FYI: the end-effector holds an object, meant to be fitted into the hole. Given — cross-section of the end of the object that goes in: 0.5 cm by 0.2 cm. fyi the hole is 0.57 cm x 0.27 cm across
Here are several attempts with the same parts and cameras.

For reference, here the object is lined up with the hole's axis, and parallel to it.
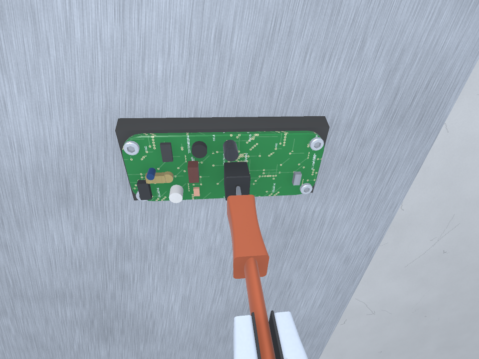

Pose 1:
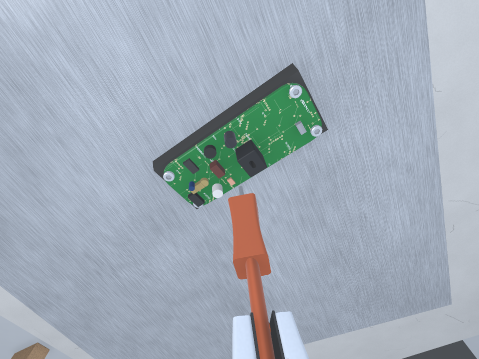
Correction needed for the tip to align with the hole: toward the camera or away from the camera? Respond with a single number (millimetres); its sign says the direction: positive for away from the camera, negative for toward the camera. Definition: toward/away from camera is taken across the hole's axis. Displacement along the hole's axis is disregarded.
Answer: 5

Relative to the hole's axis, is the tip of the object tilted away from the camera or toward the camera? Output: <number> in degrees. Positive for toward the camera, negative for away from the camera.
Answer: 0
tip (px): (241, 189)
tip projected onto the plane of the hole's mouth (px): (235, 161)
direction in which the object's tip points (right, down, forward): [-0.09, -0.59, 0.80]

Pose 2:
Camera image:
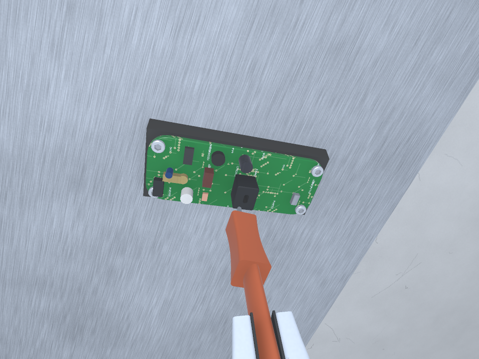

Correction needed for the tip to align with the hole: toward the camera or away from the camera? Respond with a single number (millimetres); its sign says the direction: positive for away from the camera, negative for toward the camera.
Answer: 1

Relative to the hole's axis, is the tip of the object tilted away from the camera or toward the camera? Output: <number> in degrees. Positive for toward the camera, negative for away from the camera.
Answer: -6
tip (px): (238, 210)
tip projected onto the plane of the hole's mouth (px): (236, 199)
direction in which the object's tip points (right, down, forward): [-0.11, -0.42, 0.90]

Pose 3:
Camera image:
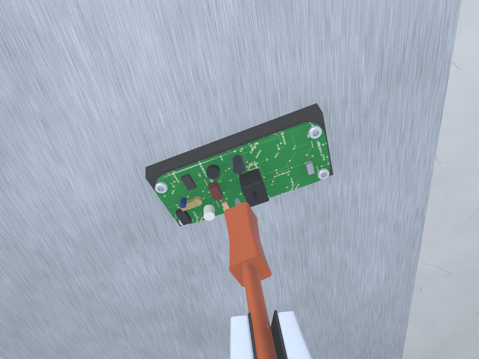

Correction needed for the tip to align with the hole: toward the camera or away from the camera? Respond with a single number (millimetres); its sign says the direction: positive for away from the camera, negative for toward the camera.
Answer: 6

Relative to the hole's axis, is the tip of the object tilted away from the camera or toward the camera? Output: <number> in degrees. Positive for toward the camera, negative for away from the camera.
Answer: -5
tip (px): (238, 201)
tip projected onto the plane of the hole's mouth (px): (236, 190)
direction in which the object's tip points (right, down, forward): [-0.11, -0.49, 0.86]

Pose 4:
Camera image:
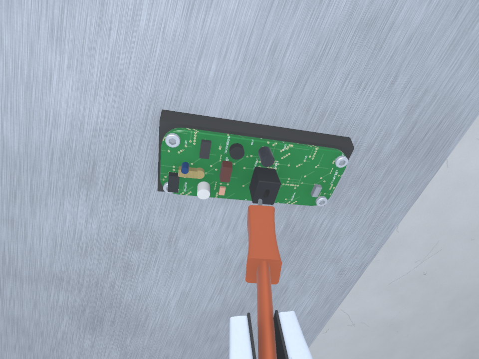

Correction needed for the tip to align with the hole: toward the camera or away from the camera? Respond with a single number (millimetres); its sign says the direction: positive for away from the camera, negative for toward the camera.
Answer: -1

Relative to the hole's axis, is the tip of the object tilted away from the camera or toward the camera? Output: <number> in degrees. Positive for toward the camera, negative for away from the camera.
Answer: -9
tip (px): (259, 202)
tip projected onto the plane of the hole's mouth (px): (258, 197)
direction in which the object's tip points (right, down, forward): [0.04, -0.49, 0.87]

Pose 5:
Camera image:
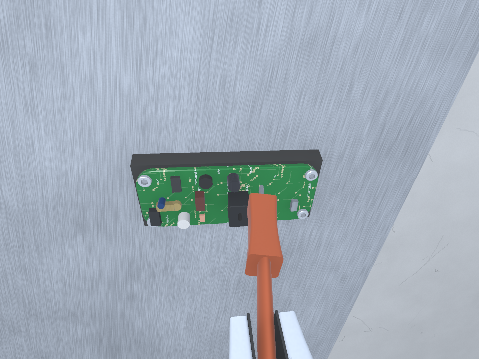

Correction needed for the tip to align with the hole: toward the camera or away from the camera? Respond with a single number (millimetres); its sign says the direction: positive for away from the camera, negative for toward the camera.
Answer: 18

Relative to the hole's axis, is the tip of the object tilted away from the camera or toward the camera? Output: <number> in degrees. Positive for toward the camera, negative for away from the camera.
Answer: 1
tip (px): (261, 188)
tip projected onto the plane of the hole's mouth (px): (260, 185)
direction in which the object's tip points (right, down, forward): [0.05, -0.60, 0.80]

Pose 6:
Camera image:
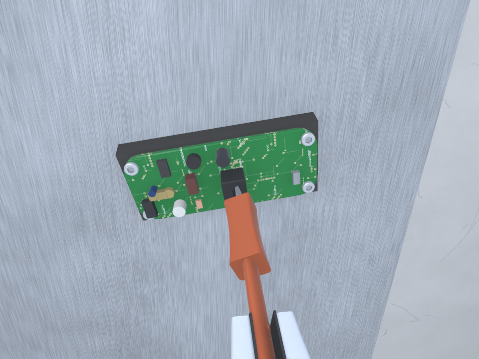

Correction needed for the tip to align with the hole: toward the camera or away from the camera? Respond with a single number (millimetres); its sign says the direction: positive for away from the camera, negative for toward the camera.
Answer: 3

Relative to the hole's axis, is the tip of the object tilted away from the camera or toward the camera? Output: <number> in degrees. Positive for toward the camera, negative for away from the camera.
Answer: 7
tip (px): (237, 189)
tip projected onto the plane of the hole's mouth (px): (237, 189)
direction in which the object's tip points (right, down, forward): [-0.11, -0.59, 0.80]

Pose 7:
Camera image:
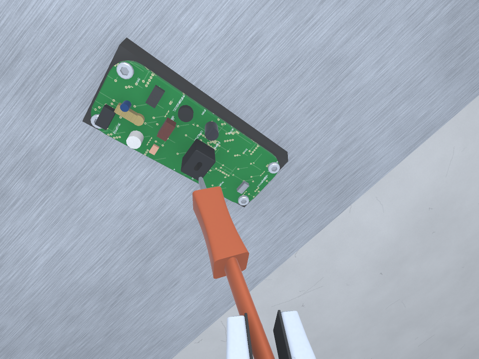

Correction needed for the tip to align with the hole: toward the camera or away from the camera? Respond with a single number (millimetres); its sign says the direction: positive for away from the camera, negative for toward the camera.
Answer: 2

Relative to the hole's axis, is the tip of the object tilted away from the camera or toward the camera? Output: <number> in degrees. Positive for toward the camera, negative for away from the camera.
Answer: 9
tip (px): (200, 180)
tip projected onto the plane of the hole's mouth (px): (200, 163)
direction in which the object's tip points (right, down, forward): [-0.34, -0.66, 0.67]
